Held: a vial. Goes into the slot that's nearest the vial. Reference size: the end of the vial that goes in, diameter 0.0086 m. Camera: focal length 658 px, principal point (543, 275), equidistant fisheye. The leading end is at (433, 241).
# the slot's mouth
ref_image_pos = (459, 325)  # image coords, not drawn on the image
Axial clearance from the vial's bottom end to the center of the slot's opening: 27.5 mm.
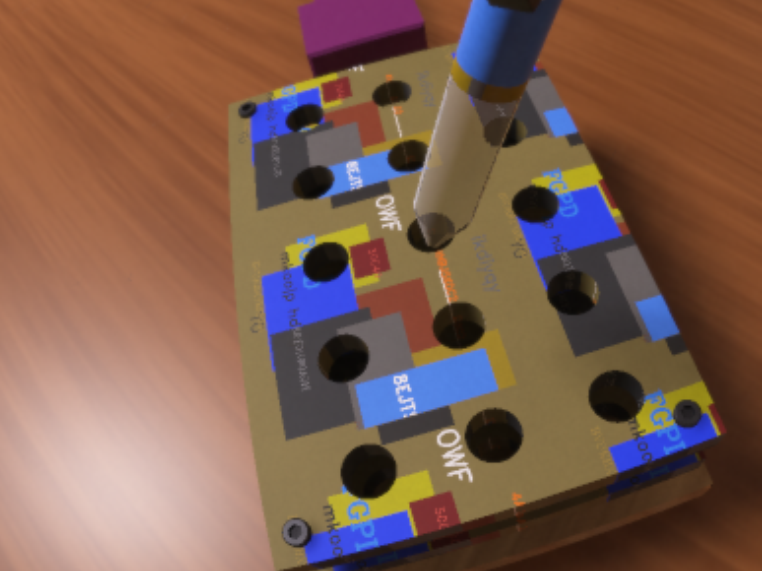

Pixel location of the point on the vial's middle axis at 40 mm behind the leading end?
(510, 18)
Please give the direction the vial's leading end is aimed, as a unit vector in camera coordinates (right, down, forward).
[-0.32, 0.55, 0.77]
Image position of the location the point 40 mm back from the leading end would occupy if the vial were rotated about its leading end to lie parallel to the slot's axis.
(386, 18)
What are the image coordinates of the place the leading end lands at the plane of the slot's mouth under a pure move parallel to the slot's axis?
(453, 328)
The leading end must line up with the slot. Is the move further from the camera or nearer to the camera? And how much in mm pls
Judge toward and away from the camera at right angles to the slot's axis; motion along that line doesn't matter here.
Further, 0.4 mm
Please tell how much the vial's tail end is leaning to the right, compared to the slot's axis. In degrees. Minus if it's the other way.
18.5
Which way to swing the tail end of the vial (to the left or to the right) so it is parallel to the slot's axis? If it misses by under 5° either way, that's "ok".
Left
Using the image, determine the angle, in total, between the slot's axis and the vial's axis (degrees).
18.6°
